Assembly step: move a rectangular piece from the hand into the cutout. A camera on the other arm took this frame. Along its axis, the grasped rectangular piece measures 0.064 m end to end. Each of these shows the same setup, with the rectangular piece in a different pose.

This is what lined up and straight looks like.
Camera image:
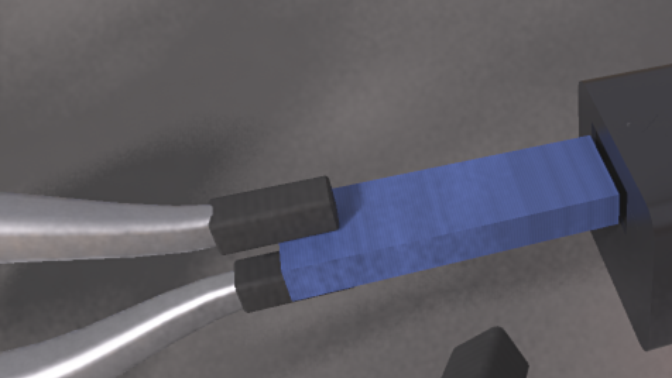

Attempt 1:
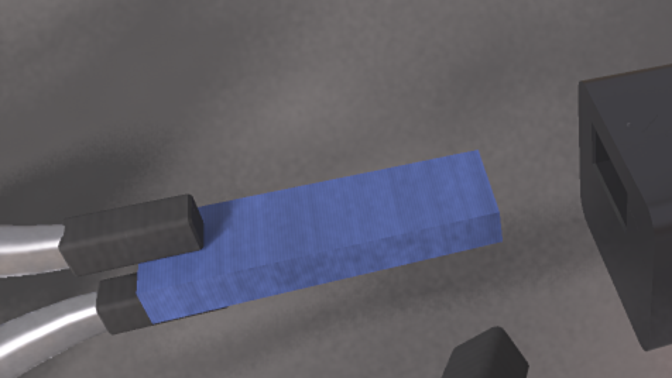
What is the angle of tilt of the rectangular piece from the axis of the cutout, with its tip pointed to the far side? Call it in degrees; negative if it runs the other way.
0.0
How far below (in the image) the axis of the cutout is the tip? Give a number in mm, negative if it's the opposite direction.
-2
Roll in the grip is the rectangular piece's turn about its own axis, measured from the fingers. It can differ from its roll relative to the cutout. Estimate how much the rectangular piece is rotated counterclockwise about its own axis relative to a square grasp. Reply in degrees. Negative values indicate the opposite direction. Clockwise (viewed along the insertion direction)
0.0
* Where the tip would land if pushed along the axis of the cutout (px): x=605, y=169

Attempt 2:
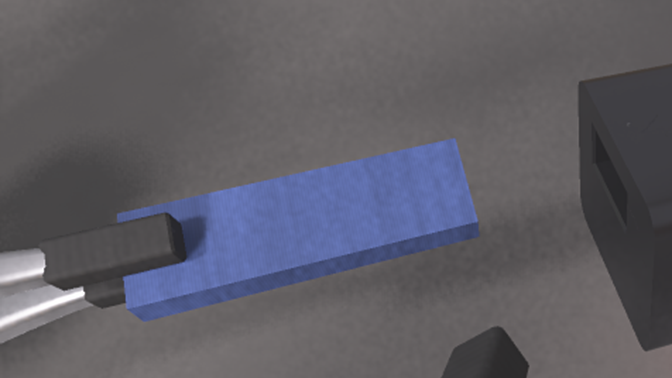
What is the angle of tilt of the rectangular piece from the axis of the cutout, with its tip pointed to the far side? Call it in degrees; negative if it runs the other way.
-1.3
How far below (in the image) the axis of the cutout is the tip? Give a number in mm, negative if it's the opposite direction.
-4
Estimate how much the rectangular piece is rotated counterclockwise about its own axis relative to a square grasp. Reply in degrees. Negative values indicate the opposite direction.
6.4
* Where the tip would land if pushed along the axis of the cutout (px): x=599, y=159
